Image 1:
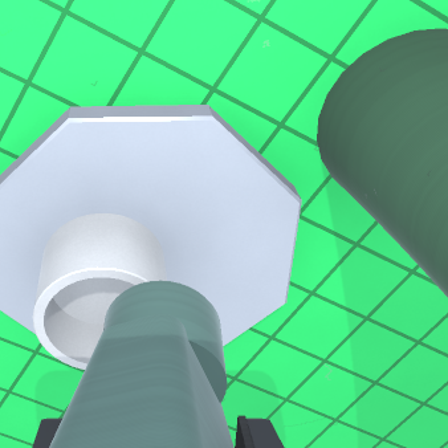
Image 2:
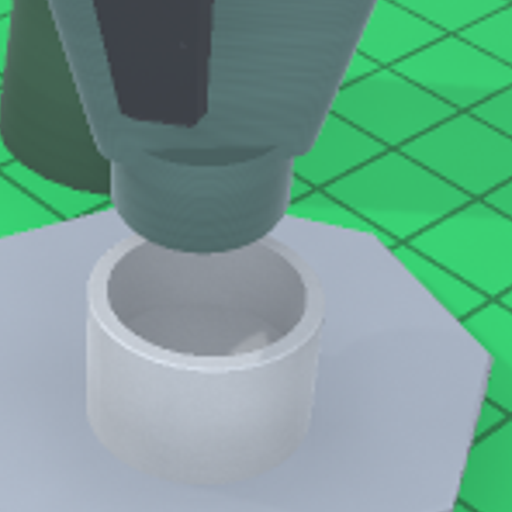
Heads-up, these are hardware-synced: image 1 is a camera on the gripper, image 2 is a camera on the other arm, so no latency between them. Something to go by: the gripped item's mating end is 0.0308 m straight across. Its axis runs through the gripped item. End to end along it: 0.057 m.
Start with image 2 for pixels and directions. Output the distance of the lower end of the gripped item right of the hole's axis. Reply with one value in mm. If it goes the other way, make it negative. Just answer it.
-2.2
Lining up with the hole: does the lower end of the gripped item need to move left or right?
right
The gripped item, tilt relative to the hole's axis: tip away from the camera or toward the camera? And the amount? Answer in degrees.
away, 4 degrees
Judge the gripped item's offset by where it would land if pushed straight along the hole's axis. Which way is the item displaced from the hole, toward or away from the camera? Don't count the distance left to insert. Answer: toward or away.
away
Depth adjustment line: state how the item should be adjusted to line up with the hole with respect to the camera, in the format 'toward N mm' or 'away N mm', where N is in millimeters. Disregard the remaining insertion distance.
toward 17.5 mm
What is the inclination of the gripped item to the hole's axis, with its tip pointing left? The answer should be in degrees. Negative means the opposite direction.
-1
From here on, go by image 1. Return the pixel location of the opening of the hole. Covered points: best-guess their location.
(102, 323)
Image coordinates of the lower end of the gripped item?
(162, 323)
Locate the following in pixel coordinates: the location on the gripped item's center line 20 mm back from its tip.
(161, 386)
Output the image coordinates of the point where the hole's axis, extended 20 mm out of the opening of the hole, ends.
(100, 382)
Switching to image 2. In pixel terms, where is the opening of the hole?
(207, 291)
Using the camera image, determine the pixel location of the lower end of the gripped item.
(200, 196)
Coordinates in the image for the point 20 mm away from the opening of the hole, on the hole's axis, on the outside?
(214, 193)
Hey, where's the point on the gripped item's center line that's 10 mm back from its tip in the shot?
(202, 150)
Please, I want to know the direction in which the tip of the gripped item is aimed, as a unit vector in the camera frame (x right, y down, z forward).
[-0.04, 0.70, 0.71]
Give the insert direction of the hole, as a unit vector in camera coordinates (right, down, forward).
[-0.06, 0.75, 0.66]
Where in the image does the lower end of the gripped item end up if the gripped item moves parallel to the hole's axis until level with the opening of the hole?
(198, 227)
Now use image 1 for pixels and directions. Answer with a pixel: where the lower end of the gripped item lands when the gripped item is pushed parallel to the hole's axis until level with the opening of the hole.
(160, 305)
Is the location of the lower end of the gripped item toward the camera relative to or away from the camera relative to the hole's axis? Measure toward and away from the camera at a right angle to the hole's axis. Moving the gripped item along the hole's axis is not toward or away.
toward
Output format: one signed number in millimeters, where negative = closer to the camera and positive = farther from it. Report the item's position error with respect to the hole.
-6.1
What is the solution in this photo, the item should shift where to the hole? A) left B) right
A
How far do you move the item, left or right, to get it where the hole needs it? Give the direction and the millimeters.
16.5 mm left
